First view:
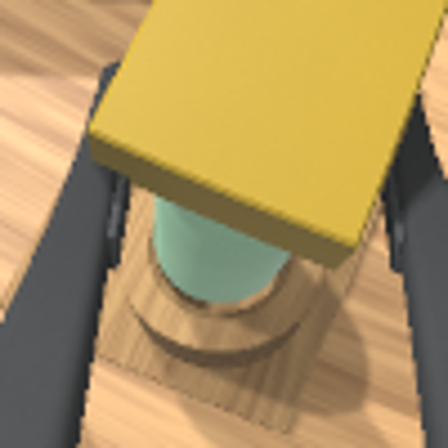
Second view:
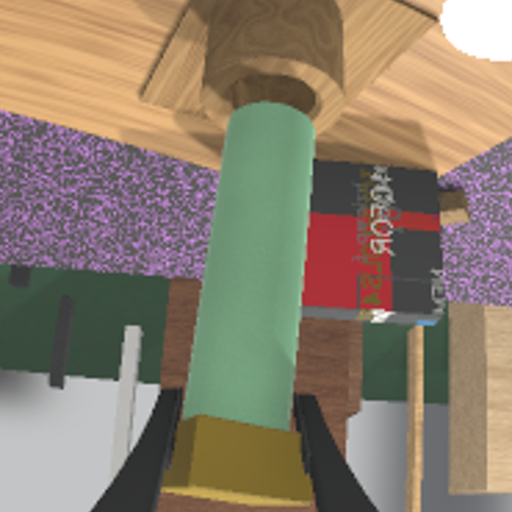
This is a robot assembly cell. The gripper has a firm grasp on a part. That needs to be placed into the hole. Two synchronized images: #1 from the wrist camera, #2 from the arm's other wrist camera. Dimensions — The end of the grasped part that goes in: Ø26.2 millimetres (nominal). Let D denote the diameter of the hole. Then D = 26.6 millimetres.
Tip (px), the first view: (220, 239)
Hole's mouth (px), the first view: (221, 249)
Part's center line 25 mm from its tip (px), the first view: (228, 215)
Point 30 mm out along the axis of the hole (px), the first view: (221, 213)
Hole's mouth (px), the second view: (272, 104)
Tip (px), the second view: (271, 129)
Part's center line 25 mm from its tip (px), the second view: (262, 201)
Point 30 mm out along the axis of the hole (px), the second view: (267, 190)
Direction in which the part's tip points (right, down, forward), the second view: [0.12, -0.93, 0.34]
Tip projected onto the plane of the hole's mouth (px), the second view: (272, 104)
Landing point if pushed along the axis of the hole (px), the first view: (220, 249)

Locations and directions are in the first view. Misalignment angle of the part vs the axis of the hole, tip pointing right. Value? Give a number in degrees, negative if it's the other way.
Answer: -3.0

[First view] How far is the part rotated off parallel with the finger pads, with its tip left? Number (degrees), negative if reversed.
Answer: 4.9

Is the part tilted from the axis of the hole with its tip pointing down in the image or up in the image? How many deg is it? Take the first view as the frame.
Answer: 3.2° up

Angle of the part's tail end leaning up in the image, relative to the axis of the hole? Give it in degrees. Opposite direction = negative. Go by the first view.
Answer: -3.2

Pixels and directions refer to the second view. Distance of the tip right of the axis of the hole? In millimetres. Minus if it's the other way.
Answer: 0.1

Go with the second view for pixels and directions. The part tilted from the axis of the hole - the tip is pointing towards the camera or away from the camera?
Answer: Away

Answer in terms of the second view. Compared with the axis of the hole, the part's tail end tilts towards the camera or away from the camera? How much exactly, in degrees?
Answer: 3.3° towards
